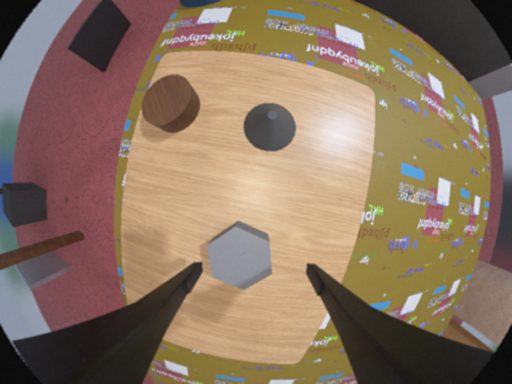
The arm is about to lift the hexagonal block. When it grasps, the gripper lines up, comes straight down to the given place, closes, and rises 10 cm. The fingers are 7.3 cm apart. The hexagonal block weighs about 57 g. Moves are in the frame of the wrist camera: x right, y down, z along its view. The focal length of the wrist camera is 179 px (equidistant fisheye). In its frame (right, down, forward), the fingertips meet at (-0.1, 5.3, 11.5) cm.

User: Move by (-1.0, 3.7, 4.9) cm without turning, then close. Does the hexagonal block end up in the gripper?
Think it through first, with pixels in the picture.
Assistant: Open fingertips: (209, 279) and (280, 281)
Their height above the table: 1.0 cm
Way in: clear.
The fingers overlap it by 1.5 cm from their tips.
They only catch its edge, so the first finger pushes it aside.
Answer: No
